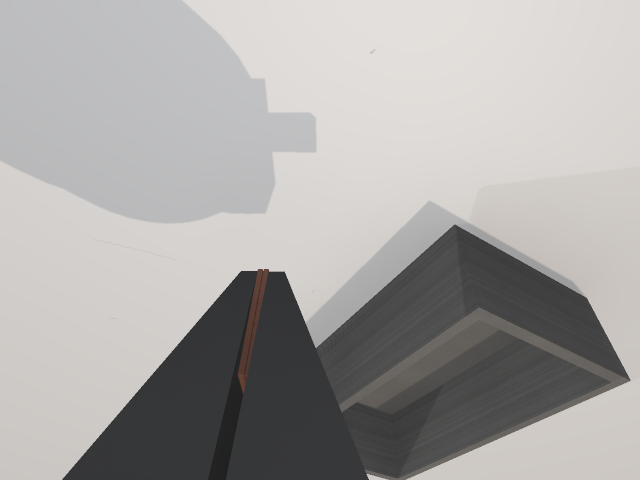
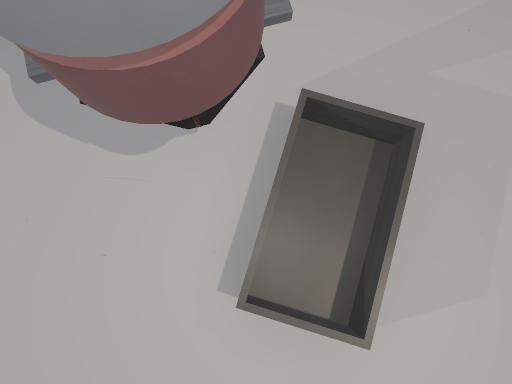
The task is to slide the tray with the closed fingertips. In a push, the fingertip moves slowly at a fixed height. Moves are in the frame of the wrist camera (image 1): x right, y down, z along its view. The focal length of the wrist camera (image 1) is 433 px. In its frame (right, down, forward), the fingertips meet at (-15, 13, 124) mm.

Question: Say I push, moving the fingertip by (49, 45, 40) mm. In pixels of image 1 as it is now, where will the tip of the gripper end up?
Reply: (408, 394)

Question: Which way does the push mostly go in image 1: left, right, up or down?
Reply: right

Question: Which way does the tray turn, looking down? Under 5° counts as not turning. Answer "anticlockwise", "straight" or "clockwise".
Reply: straight

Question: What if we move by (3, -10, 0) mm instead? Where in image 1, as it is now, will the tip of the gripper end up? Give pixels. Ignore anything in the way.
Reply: (277, 248)

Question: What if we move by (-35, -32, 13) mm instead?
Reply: (159, 179)

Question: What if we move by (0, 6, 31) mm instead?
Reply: (276, 291)

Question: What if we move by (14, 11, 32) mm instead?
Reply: (315, 307)

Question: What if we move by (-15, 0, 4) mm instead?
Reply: (215, 284)
